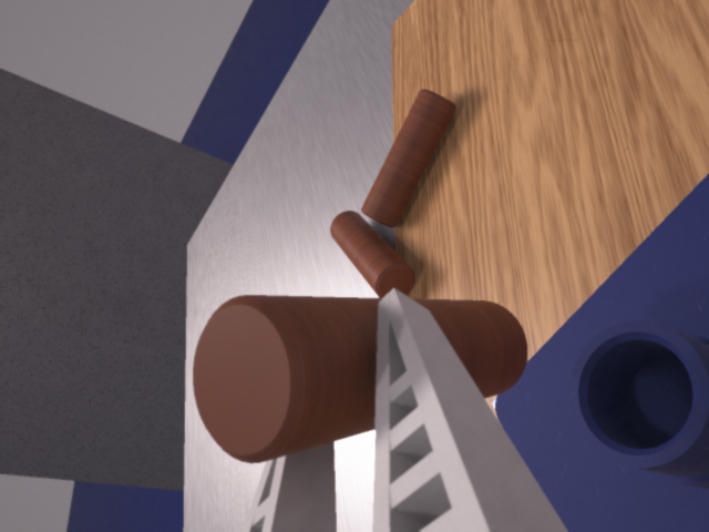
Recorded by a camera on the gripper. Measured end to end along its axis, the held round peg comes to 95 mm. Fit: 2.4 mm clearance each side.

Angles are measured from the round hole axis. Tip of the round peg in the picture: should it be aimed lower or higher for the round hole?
lower
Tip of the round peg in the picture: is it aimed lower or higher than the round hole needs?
higher
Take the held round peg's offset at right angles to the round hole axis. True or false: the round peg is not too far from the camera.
False
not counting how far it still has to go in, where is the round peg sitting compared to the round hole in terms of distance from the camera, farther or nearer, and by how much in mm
farther, 22.5 mm
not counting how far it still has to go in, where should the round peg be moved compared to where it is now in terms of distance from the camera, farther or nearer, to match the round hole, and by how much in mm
nearer, 22.5 mm
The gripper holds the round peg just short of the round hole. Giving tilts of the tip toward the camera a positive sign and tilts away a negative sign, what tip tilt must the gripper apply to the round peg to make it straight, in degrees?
+21.2°
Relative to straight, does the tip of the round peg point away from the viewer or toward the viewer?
away
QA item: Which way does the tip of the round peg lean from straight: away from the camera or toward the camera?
The tip leans 21.2° away from the camera.
